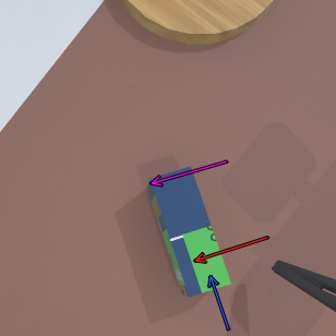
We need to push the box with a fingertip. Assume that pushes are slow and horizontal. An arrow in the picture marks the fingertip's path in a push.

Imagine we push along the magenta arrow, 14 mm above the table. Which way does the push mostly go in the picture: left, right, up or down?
left

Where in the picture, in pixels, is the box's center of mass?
(186, 232)

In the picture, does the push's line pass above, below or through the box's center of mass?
Above it

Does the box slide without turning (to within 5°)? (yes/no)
no
